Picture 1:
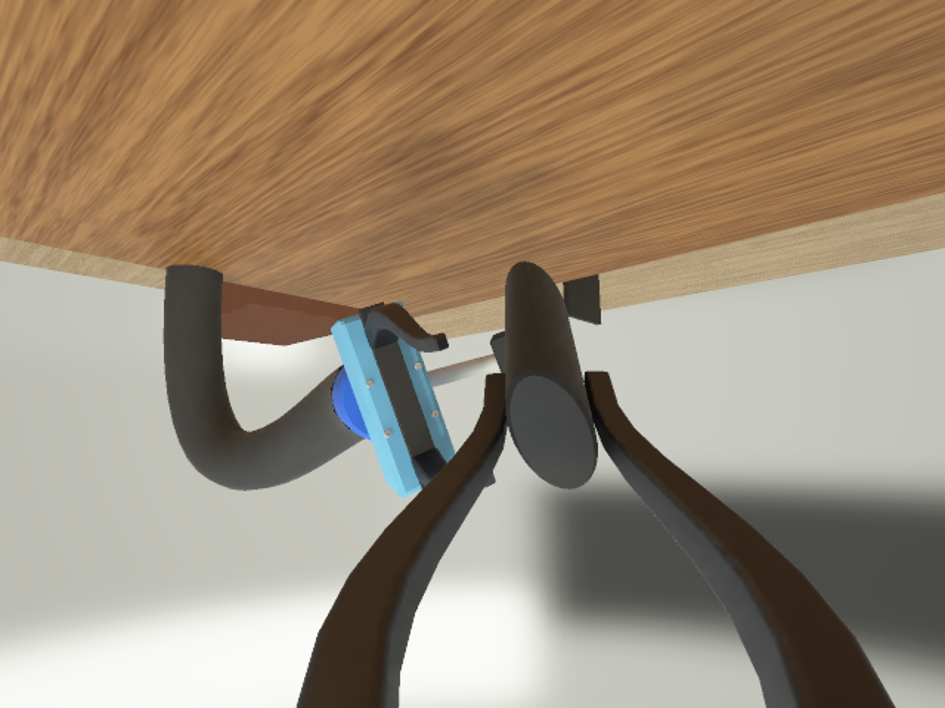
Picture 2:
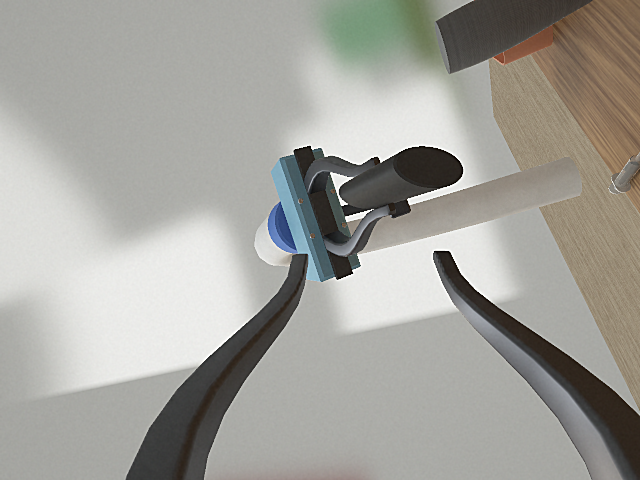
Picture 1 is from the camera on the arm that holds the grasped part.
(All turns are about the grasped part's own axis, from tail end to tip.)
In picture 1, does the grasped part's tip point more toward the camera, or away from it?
away
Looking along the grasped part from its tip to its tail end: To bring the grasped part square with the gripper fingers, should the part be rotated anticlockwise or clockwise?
anticlockwise
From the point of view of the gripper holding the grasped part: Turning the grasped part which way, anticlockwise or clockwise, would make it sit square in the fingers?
clockwise
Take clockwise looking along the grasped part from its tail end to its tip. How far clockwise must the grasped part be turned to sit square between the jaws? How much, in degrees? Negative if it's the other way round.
18.3
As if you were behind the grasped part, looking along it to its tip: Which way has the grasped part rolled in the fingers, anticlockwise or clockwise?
anticlockwise
